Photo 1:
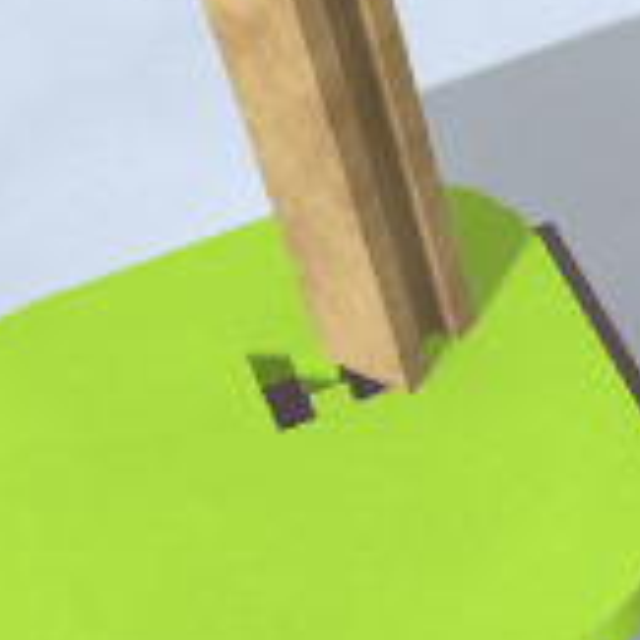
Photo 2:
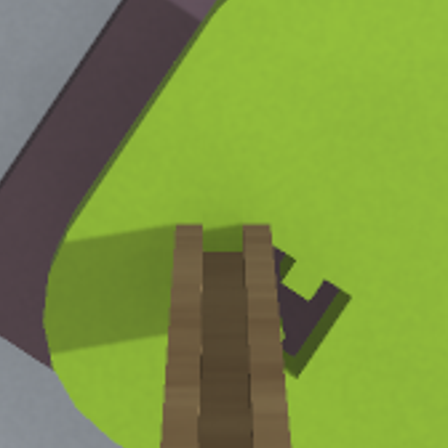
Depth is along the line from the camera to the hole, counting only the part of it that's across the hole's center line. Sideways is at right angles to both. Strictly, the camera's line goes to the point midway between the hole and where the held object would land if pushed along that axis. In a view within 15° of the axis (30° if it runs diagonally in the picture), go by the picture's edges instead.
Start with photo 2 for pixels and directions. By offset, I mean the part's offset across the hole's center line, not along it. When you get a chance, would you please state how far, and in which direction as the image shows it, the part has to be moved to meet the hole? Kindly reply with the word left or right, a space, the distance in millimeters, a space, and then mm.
right 5 mm

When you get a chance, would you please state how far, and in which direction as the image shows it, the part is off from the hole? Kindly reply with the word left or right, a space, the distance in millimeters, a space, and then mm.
left 5 mm

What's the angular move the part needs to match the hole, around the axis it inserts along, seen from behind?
34 degrees clockwise

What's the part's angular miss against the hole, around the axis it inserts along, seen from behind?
34 degrees counterclockwise

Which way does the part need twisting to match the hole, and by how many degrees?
Clockwise, 34°

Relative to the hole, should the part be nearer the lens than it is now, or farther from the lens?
Farther
